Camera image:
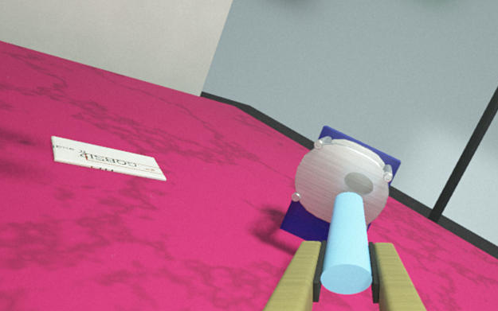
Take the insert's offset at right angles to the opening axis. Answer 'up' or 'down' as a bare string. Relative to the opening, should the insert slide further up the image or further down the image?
up
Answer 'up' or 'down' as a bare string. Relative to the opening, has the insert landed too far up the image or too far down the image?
down
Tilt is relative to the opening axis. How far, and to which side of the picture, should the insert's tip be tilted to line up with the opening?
5° to the right
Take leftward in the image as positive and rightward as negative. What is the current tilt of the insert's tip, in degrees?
5°
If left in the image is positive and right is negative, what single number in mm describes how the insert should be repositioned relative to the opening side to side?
-5.0 mm
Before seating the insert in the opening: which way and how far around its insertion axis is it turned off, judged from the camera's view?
counterclockwise 23°
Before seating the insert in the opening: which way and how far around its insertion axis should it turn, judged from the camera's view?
clockwise 23°
